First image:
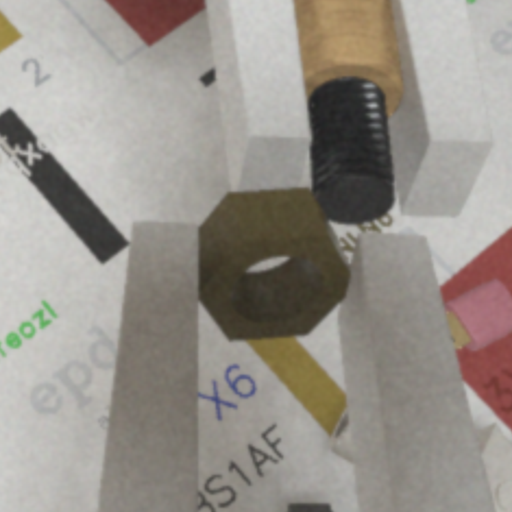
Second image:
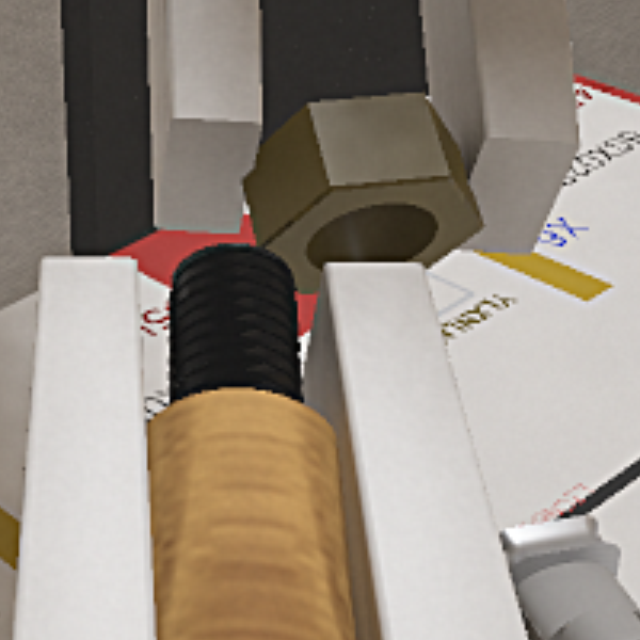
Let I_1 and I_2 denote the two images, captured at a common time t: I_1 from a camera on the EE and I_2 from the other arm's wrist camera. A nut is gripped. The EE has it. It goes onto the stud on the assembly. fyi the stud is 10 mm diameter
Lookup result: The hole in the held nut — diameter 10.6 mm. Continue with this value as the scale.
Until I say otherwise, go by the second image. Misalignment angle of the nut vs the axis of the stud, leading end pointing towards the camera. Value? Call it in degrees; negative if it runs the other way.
-13.4

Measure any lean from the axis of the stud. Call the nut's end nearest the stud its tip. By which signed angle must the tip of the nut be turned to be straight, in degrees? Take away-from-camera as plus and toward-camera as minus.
-13.4°

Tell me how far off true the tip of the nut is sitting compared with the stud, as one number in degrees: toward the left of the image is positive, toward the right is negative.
-8.4°

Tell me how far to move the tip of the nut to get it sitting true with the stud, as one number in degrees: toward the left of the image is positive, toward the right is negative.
8.4°
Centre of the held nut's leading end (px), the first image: (259, 239)
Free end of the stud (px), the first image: (354, 202)
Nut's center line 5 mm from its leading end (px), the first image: (269, 269)
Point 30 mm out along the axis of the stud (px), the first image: (374, 430)
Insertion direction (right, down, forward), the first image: [0.10, -0.80, 0.59]
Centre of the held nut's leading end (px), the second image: (371, 240)
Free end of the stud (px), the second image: (231, 282)
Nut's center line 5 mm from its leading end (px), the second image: (357, 190)
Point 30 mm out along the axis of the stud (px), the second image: (224, 45)
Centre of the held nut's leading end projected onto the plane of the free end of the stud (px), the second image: (377, 294)
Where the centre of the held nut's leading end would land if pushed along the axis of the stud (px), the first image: (258, 198)
